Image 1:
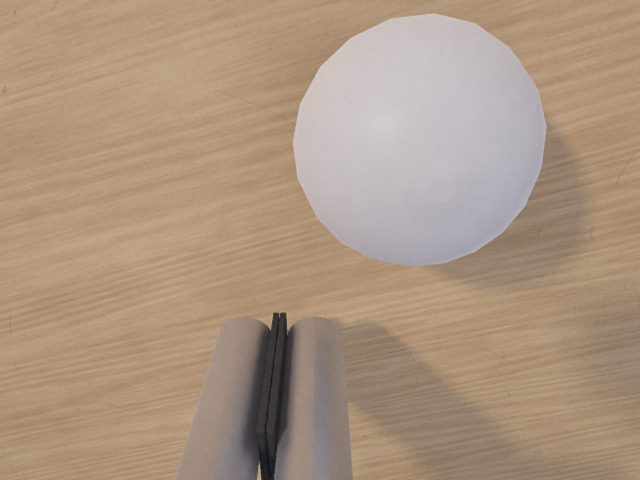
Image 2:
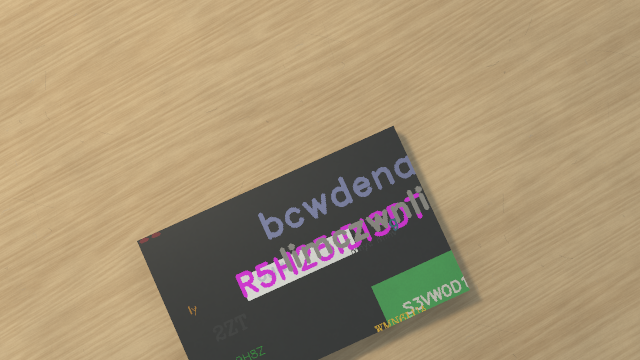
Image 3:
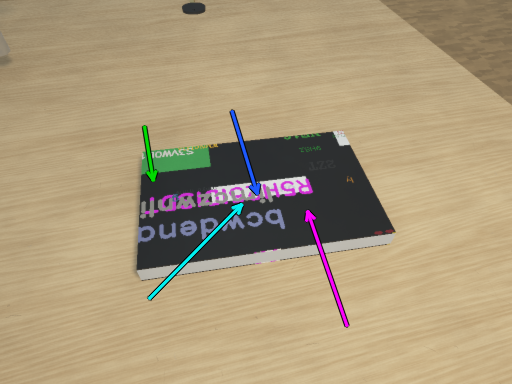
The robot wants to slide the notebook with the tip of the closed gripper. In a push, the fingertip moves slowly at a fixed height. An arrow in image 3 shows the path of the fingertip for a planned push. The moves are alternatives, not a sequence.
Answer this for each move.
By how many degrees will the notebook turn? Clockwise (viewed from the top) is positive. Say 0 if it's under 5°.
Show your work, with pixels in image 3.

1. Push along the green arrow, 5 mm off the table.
Center of mass: (257, 194)
Path: (144, 126) to (153, 179)
Looking along the push, its line passes 60 mm right of the center of mass.
Pushing on the right turns it counterclockwise.
Answer: -15

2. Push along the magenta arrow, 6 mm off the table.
Center of mass: (257, 194)
Path: (346, 325) to (307, 211)
Looking along the push, its line passes 28 mm right of the center of mass.
Pushing on the right turns it counterclockwise.
Answer: -14
